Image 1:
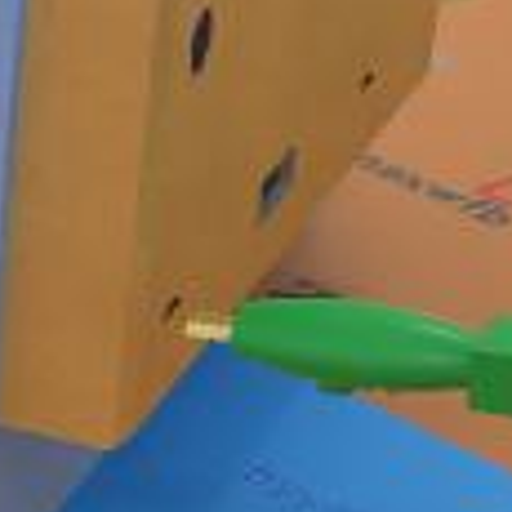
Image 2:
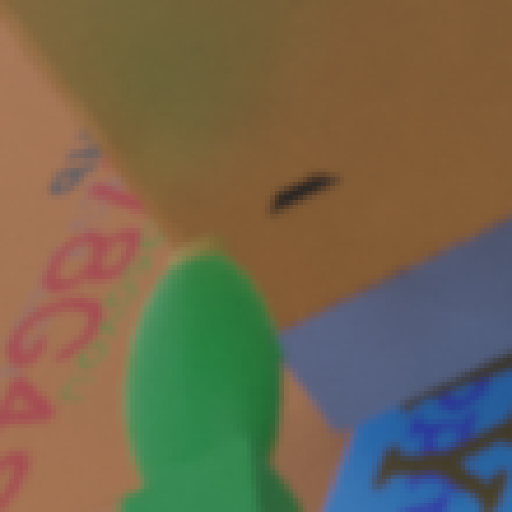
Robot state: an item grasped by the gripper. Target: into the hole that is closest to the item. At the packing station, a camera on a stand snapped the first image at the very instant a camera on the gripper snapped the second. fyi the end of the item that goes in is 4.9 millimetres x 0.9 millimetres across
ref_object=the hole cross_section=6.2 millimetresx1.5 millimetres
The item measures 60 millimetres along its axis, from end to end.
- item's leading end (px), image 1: (192, 320)
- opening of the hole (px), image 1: (171, 307)
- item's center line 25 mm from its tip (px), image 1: (451, 357)
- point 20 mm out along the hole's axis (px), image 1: (369, 351)
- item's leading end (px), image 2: (193, 248)
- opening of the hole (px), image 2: (300, 191)
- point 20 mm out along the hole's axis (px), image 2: (330, 372)
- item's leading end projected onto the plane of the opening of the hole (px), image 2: (190, 213)
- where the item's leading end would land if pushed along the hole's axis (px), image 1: (150, 311)
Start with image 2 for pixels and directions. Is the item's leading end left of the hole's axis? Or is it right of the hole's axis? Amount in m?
left, 0.0079 m
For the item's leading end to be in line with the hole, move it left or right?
right
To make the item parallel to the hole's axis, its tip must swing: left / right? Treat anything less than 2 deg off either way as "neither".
neither
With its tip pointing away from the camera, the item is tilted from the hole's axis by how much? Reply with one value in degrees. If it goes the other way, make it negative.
4
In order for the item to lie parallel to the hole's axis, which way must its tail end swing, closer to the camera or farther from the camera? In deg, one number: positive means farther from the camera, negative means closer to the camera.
4
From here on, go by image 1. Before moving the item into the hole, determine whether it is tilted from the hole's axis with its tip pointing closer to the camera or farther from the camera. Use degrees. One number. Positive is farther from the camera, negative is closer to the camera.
1
